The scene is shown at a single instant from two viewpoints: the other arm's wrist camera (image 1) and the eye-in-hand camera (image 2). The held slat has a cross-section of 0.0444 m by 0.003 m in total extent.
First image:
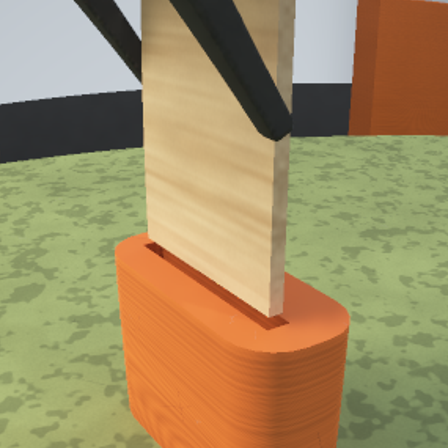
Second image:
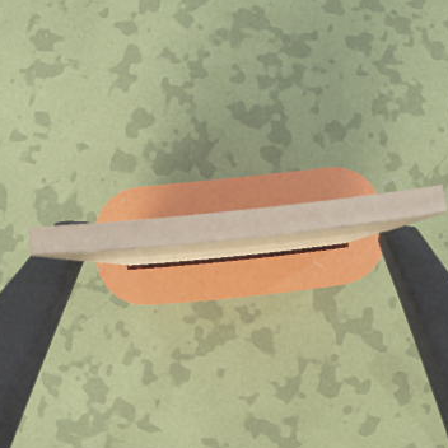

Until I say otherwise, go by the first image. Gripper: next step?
It's lined up and straight, so guide it straight in.
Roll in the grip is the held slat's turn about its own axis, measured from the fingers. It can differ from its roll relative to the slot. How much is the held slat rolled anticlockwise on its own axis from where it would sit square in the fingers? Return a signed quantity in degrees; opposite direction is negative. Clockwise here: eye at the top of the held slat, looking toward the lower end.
6.7
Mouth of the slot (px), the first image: (207, 278)
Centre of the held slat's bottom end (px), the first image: (207, 271)
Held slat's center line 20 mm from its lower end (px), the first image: (206, 173)
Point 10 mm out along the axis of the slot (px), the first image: (206, 231)
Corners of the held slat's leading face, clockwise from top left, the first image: (148, 238), (160, 235), (282, 314), (268, 318)
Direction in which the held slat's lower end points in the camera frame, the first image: [-0.04, 0.83, 0.55]
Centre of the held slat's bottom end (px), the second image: (237, 248)
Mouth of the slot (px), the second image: (237, 248)
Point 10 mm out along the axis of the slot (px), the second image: (237, 246)
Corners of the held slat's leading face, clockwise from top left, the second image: (128, 250), (343, 228), (345, 242), (129, 265)
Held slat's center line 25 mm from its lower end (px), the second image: (237, 242)
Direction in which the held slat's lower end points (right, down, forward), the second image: [0.01, 0.29, 0.96]
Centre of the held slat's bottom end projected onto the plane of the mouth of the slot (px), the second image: (237, 248)
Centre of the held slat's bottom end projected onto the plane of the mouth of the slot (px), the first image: (207, 278)
